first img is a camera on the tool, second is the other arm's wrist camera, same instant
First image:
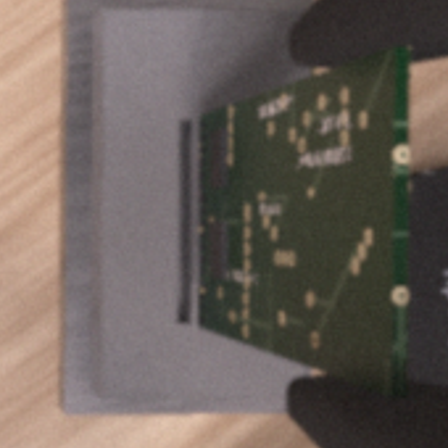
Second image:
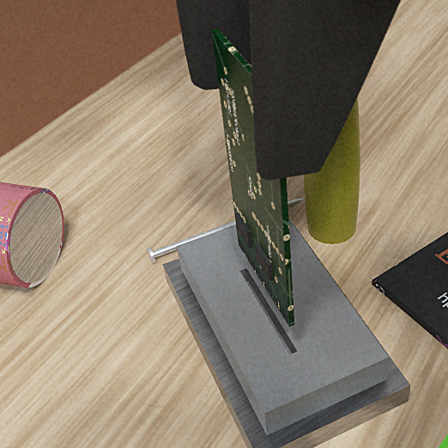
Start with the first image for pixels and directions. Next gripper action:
It's lined up and straight, so slide it straight in.
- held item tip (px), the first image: (203, 221)
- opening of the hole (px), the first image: (185, 221)
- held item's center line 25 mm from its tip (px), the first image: (253, 221)
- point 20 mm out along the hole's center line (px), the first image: (219, 221)
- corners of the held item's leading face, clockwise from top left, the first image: (199, 115), (208, 115), (207, 327), (197, 327)
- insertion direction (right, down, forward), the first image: [-0.04, -0.02, 1.00]
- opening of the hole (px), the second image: (267, 308)
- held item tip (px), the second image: (264, 282)
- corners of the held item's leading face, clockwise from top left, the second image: (238, 245), (243, 243), (294, 325), (289, 327)
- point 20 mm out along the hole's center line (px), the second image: (262, 259)
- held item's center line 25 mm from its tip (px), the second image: (258, 216)
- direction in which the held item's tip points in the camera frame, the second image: [-0.01, 0.75, 0.66]
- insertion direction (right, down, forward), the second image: [-0.01, 0.75, 0.66]
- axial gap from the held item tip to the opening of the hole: 11 mm
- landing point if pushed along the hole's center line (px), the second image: (267, 308)
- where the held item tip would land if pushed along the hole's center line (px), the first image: (185, 221)
